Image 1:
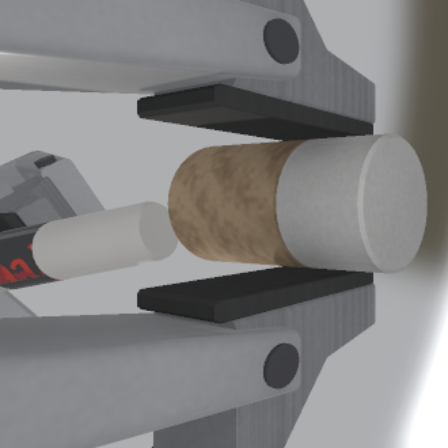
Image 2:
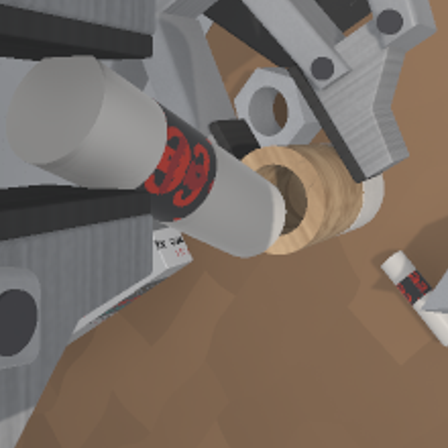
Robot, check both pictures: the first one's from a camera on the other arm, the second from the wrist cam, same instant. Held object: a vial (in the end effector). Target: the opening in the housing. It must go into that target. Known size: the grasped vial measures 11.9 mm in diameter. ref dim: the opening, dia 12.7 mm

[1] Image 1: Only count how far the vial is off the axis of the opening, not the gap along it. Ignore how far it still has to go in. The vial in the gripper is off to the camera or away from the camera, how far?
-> Away from the camera, 4 mm.

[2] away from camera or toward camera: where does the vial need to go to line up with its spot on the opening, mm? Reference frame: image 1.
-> toward camera, 4 mm

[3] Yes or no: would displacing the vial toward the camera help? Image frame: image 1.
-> Yes

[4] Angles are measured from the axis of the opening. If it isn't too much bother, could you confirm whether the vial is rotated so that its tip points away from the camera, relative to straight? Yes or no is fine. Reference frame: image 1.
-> Yes

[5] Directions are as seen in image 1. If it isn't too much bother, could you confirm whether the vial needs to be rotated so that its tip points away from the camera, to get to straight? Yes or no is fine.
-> No

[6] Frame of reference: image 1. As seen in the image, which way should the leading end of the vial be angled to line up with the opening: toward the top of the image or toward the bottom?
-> bottom

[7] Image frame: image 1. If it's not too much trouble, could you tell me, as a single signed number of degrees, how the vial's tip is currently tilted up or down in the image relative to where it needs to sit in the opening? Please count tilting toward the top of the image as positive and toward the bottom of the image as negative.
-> +12°

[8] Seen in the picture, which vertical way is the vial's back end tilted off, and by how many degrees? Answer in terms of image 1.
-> Down, 12°

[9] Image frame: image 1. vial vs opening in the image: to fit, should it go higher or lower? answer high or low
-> high

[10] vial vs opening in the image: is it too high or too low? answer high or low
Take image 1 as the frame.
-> low
